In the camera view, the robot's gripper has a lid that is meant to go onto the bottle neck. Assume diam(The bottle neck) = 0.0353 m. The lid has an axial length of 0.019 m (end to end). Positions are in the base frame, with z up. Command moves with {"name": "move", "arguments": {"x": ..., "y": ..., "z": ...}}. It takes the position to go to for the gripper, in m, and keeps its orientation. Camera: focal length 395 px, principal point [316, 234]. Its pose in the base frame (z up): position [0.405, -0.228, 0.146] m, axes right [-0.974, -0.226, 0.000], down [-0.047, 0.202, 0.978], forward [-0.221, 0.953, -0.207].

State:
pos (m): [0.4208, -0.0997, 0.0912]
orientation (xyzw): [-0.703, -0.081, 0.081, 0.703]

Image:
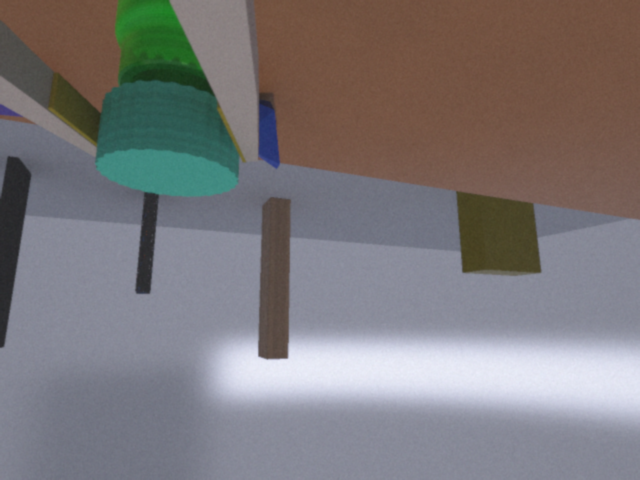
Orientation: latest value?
[-0.703, -0.081, 0.081, 0.703]
